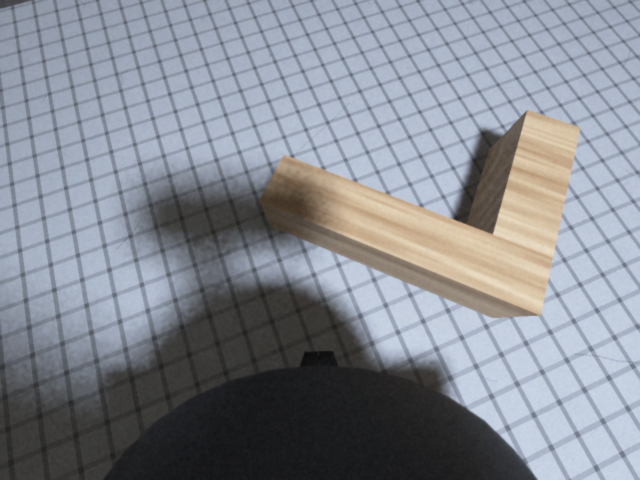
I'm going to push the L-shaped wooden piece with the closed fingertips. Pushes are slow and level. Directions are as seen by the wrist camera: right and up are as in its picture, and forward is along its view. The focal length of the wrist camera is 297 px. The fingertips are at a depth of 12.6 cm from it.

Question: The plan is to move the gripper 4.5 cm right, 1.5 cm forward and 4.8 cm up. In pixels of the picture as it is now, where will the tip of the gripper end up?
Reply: (415, 247)

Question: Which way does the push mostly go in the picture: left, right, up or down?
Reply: up

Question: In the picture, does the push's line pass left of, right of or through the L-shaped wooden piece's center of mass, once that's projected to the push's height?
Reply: Through it

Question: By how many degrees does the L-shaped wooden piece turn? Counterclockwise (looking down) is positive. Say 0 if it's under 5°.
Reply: 0

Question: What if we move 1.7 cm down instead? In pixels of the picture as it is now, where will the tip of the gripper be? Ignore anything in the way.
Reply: (319, 403)
